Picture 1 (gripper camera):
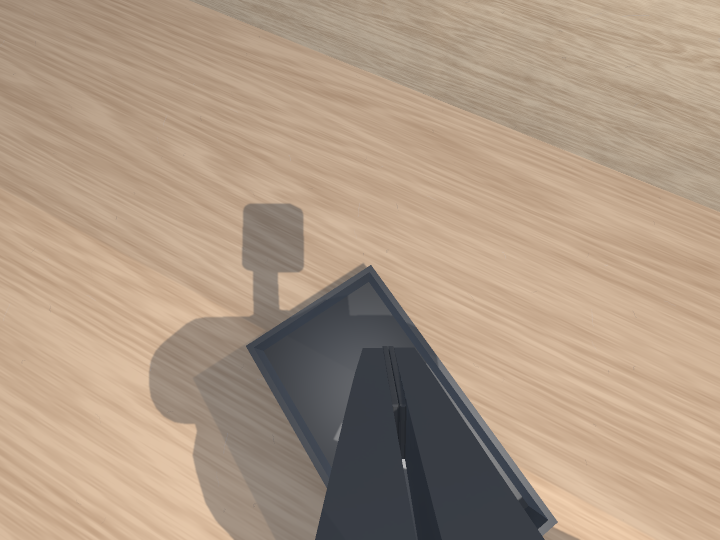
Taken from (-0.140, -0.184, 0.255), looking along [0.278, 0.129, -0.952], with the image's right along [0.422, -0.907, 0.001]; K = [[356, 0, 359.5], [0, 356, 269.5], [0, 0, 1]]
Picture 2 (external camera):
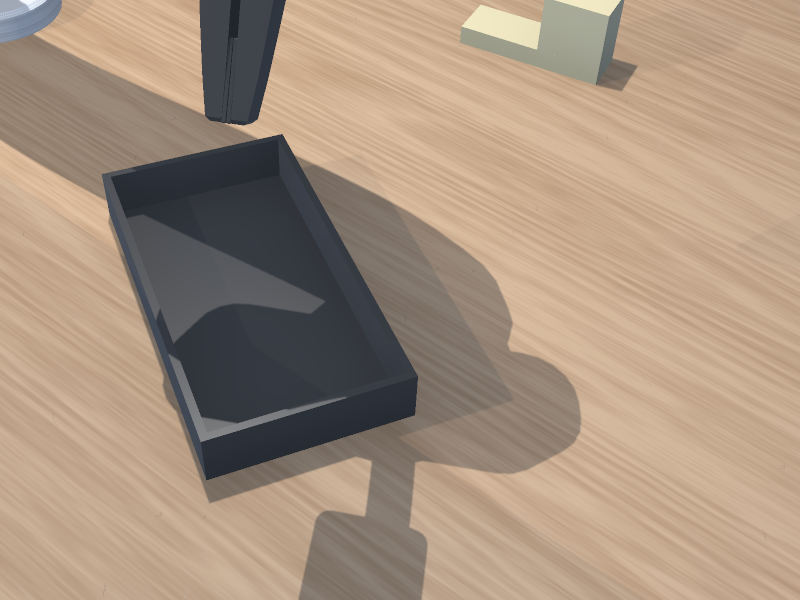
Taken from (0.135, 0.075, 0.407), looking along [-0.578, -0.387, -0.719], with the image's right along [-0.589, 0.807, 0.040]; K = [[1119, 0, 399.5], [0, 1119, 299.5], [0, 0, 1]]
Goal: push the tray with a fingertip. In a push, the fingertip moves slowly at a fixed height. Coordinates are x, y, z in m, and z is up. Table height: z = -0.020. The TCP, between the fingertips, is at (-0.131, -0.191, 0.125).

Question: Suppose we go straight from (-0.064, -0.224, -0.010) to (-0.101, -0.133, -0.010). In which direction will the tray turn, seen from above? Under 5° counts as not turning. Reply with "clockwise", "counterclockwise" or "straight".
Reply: counterclockwise
